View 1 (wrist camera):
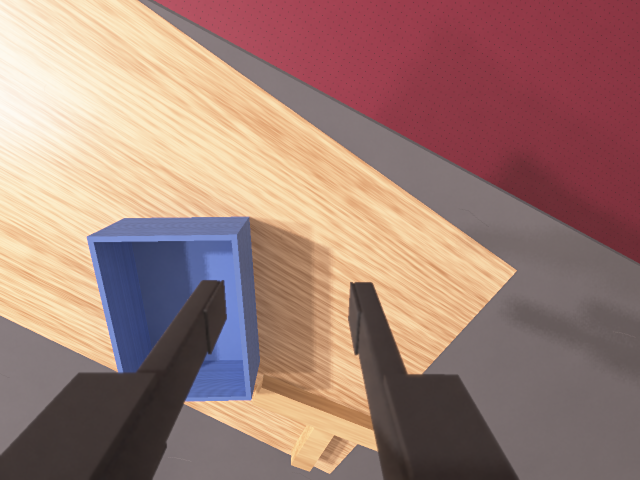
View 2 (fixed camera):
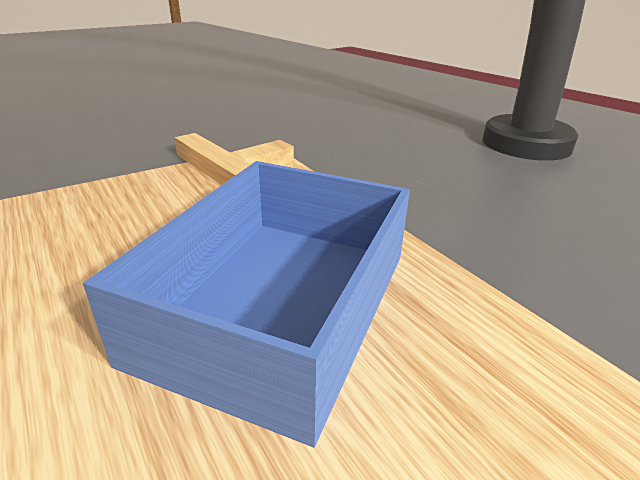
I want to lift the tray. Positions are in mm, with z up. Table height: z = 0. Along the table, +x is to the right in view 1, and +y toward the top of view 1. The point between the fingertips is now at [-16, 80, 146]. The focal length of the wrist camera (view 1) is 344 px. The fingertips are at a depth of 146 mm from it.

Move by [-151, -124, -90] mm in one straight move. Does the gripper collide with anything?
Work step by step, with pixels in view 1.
Path of the gripper's tip: [287, 300] to [106, 388]
Height above the table: 146 mm to 55 mm
Nothing is in the way.
Answer: No.

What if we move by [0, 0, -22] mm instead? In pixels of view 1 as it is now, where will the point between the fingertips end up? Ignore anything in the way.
[290, 278]

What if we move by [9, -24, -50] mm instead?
[310, 295]

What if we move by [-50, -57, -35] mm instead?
[206, 361]

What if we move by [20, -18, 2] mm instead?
[335, 338]
